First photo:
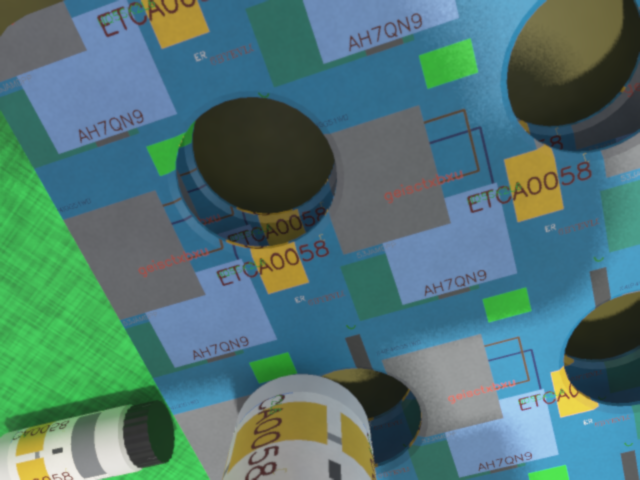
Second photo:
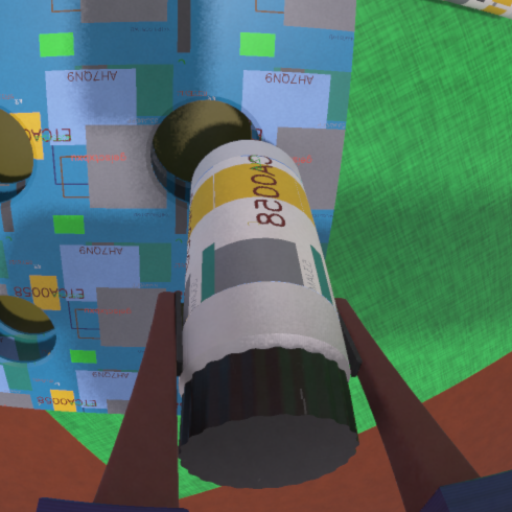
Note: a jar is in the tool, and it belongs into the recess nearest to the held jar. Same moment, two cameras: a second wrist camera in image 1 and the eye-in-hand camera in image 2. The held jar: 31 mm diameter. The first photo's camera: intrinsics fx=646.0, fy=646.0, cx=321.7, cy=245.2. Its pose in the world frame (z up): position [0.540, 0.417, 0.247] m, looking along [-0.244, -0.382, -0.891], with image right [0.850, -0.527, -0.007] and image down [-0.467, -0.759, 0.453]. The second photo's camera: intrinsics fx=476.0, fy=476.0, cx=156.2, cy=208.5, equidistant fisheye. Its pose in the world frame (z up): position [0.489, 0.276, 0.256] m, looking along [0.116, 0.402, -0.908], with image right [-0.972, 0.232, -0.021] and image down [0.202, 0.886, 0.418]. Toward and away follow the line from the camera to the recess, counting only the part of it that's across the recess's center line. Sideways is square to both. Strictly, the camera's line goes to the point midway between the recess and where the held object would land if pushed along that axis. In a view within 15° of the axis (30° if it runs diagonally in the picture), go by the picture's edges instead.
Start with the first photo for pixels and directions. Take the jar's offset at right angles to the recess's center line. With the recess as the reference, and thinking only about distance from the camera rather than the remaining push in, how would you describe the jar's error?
Closer to the camera than the target

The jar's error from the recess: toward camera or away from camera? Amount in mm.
Toward camera, 3.1 mm.

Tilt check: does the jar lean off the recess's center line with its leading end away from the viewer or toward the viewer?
Away

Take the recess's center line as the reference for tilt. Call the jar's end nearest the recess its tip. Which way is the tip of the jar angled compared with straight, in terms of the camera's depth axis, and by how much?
Away from the camera, 12°
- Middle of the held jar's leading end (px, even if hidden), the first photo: x=302, y=431
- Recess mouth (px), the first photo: x=355, y=424
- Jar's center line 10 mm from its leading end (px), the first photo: x=301, y=455
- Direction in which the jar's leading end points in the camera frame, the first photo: [0.00, -0.26, 0.96]
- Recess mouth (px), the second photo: x=206, y=156
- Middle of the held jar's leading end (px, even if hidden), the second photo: x=246, y=185
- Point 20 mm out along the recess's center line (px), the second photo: x=212, y=181
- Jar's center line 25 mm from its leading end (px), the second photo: x=252, y=242
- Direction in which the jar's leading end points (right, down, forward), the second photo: [0.09, -0.58, 0.81]
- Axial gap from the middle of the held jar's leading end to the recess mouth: 5.4 mm
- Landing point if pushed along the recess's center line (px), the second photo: x=243, y=178
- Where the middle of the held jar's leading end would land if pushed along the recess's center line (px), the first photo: x=303, y=415

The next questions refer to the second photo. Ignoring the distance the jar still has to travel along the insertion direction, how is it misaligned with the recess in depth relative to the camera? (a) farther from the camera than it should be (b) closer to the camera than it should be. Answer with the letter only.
a

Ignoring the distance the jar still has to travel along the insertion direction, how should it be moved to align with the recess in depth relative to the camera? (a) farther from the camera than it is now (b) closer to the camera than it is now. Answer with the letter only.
b

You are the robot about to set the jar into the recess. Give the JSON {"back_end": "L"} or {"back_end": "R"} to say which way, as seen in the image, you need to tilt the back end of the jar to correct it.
{"back_end": "R"}

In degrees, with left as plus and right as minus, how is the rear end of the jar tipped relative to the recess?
+8°
